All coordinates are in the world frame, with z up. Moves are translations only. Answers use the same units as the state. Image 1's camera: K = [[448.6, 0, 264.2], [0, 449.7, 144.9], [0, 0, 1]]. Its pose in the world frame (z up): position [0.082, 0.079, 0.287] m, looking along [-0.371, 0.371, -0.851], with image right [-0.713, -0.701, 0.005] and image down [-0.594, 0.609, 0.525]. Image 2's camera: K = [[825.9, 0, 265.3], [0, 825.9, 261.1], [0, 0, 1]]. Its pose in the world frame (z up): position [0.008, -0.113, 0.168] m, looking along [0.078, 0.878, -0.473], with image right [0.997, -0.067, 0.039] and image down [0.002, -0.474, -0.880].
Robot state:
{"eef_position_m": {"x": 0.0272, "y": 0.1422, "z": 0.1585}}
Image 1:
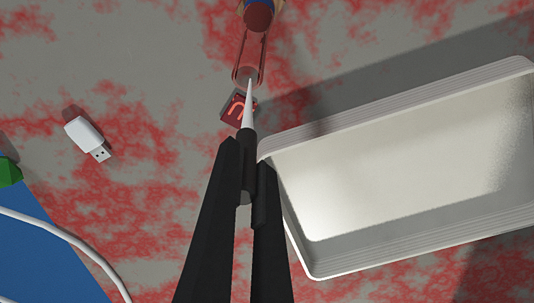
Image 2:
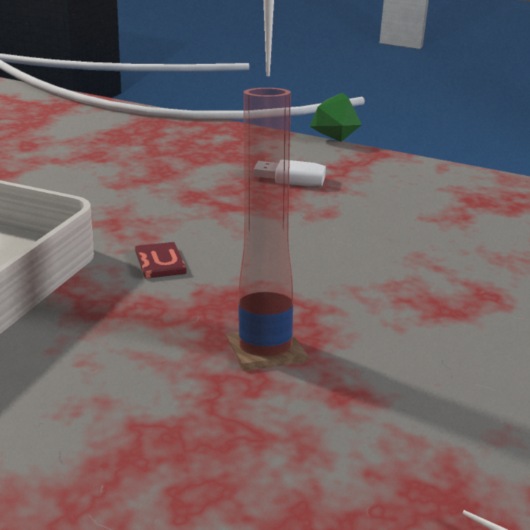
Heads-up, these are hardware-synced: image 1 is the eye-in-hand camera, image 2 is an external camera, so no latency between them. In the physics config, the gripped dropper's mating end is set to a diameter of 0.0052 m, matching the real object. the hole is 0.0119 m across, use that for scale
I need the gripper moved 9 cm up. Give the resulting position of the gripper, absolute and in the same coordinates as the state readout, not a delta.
{"x": 0.0272, "y": 0.1422, "z": 0.2485}
